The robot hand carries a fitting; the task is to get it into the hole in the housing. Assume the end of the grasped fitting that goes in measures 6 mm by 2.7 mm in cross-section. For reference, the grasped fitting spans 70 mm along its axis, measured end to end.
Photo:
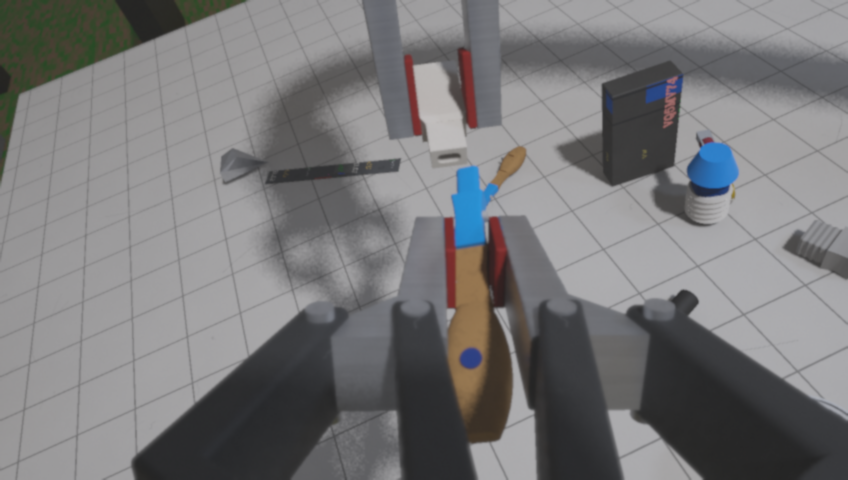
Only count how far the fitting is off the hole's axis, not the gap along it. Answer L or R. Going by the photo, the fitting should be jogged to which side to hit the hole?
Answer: L

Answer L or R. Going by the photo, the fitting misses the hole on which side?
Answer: R

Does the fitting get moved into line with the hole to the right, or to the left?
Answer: left

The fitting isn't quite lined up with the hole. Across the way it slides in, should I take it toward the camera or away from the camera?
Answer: away

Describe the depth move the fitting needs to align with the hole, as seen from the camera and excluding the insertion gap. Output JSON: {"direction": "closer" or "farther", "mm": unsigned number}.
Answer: {"direction": "farther", "mm": 1.9}

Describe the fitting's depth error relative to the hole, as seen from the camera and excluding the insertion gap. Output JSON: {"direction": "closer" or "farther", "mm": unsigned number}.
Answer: {"direction": "closer", "mm": 1.9}

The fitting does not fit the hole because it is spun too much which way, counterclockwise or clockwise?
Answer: counterclockwise

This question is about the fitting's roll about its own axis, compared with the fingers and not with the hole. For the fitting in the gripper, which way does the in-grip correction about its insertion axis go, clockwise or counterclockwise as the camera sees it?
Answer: clockwise

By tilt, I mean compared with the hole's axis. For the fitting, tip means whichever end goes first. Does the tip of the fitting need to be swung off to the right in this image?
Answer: No.

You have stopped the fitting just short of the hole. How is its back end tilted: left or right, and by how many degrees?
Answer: Left, 6°

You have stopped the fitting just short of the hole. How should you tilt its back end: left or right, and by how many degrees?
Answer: Right, 6°
